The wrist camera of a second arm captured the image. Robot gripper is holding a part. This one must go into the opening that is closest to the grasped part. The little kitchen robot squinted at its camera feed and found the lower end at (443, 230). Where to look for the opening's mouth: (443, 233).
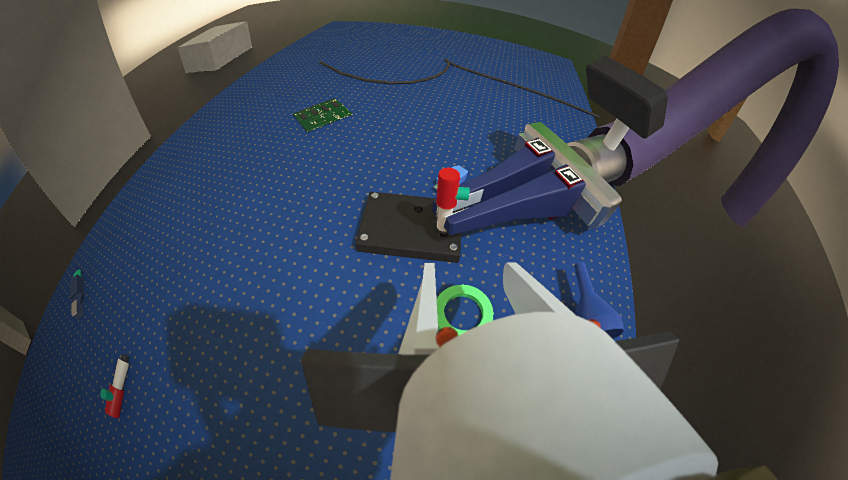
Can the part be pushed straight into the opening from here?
Not yet. Swing the part's top 3 degrees to the right and 4 degrees toward the viewer, pivoting on its lower end. Move the part 2.2 mm away from the viewer. Then guide it straight in.
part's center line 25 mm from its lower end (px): (446, 204)
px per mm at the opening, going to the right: 1.4
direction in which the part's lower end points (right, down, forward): [-0.02, 0.65, 0.76]
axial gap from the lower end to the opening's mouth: 5.4 mm
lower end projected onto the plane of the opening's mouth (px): (442, 235)
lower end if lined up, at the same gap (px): (444, 228)
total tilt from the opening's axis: 6 degrees
